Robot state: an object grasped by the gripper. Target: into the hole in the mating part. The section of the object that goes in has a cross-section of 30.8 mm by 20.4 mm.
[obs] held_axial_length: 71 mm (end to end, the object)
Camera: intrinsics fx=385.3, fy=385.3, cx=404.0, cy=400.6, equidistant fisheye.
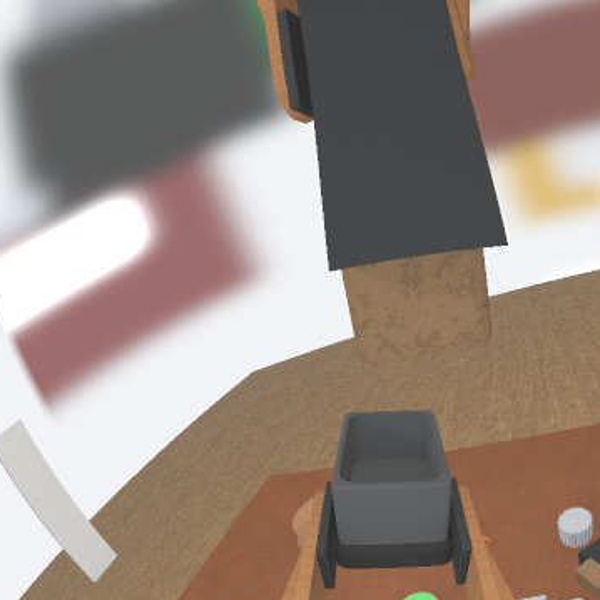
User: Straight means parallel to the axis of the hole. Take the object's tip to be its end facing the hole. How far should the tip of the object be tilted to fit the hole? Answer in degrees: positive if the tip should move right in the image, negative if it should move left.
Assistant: -8°
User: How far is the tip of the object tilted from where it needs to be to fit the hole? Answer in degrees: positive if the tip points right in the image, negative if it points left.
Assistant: +8°
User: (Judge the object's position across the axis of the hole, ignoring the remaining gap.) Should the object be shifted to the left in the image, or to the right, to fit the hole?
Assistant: It should be shifted to the left.
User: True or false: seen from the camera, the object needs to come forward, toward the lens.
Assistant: False
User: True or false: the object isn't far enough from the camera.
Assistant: True
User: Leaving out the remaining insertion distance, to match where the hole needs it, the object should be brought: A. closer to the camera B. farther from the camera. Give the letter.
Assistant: B
